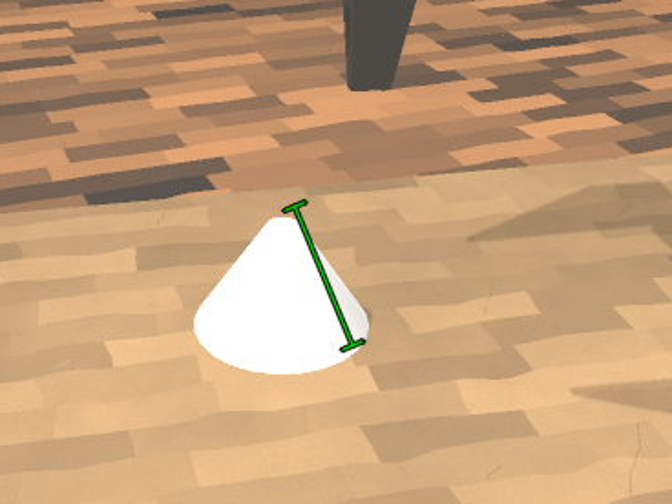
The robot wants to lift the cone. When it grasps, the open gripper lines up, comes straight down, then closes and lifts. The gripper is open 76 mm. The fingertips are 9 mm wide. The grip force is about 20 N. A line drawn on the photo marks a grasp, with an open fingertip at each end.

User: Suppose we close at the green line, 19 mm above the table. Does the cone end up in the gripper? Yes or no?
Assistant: No
